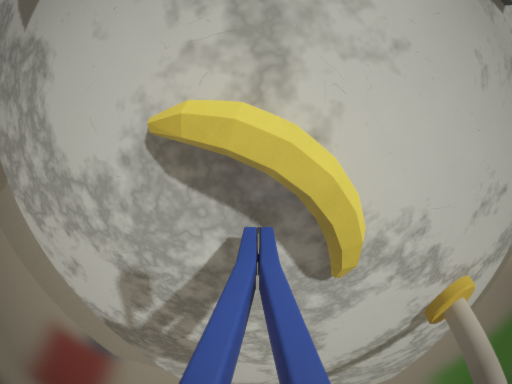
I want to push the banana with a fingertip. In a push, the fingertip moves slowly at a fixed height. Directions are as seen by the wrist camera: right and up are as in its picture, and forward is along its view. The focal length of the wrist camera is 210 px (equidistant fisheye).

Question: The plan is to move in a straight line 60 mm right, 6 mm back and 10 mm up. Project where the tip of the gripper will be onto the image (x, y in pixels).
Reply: [360, 223]

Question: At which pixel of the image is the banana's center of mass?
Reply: [301, 188]

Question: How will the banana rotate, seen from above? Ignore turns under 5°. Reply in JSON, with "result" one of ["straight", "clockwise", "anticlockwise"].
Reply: {"result": "anticlockwise"}

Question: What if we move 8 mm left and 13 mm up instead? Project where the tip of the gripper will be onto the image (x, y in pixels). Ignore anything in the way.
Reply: [243, 219]

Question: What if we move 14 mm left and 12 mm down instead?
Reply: [234, 261]
